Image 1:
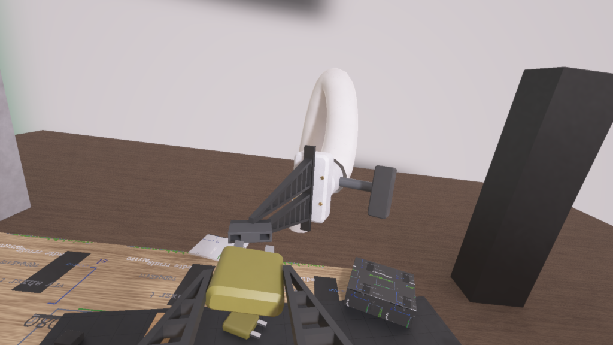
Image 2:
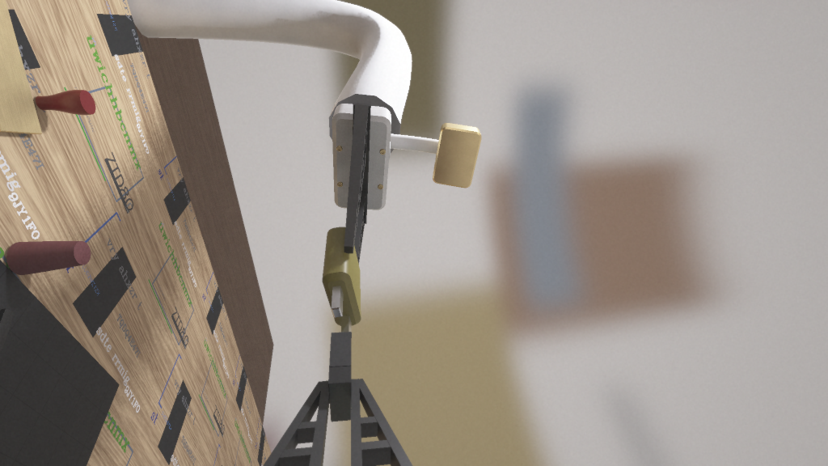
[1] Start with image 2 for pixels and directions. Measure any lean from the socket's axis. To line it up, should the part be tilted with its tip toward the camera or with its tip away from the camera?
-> Tilt it 4° with its tip away from the camera.
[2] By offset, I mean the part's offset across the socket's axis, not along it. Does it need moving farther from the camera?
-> Yes.
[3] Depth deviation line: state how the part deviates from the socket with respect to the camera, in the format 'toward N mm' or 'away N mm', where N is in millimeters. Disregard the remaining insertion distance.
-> toward 3.4 mm
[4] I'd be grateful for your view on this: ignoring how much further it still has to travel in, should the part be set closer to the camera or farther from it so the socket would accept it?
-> farther
